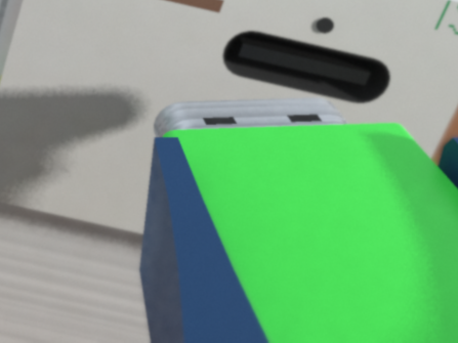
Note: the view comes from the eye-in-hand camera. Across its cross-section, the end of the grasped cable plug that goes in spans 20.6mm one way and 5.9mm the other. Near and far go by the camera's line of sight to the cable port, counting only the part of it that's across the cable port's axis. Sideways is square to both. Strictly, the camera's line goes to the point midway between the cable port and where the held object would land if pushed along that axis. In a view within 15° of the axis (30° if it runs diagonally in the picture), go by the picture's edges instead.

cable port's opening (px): (306, 67)
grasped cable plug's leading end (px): (244, 120)
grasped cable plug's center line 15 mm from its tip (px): (301, 214)
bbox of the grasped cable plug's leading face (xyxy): [153, 96, 335, 144]
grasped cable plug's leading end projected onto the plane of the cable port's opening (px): (217, 64)
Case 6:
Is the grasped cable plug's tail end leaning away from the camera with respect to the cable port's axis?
yes
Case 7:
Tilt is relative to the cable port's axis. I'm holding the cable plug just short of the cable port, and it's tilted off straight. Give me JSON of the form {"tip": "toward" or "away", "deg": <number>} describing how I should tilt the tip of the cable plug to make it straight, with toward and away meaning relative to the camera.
{"tip": "away", "deg": 7}
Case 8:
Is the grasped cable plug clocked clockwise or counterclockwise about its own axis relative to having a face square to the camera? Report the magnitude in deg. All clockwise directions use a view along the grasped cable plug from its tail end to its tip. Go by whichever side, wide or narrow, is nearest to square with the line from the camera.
33° clockwise
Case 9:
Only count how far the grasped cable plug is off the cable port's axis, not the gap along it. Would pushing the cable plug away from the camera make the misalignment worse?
No
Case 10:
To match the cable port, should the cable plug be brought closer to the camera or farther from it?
Farther
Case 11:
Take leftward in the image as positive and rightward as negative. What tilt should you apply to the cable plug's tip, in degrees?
-3°
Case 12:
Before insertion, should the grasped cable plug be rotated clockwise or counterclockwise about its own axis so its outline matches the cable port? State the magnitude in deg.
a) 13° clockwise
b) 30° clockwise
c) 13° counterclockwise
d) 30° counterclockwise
a
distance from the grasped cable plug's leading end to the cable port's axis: 10.9 mm
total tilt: 7°
